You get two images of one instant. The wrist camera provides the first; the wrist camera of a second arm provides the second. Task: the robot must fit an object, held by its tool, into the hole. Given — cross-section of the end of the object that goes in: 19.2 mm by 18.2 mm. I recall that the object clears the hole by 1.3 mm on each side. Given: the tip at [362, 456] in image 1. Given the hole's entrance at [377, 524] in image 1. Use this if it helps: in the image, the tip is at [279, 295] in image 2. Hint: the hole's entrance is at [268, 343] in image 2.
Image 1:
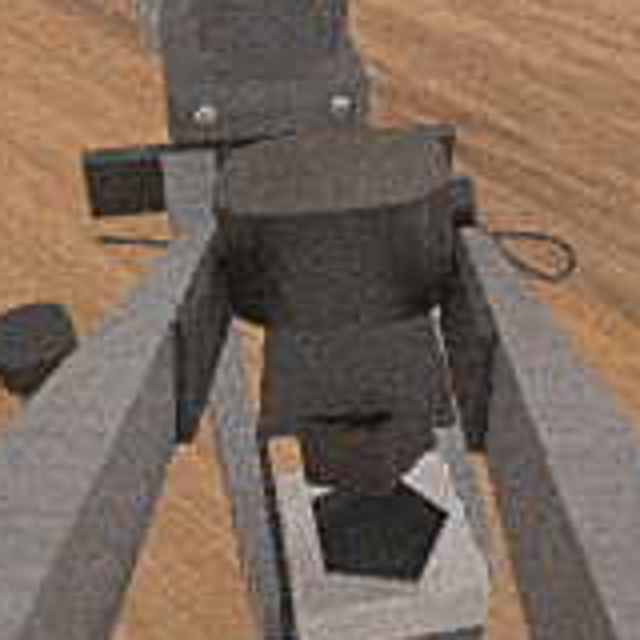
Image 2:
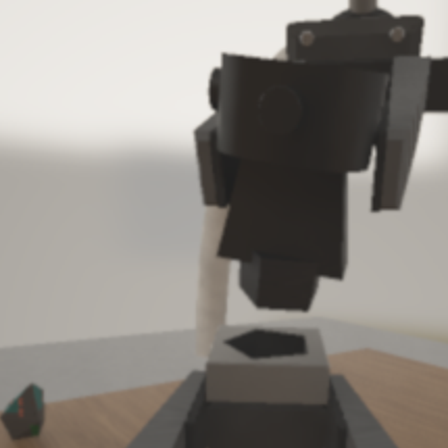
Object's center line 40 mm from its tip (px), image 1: [335, 208]
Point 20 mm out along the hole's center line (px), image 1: [382, 432]
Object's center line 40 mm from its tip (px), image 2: [304, 100]
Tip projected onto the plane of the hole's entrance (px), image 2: [277, 347]
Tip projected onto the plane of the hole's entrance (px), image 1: [360, 513]

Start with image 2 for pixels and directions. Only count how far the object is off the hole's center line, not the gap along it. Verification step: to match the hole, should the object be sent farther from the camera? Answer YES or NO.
YES

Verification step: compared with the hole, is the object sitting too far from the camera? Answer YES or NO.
NO

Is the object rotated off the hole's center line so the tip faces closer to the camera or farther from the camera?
Farther

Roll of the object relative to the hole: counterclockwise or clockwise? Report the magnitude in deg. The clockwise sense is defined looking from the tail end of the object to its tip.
Clockwise, 12°

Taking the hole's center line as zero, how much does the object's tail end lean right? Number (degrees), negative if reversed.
5

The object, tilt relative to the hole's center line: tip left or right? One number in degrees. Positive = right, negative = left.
-5
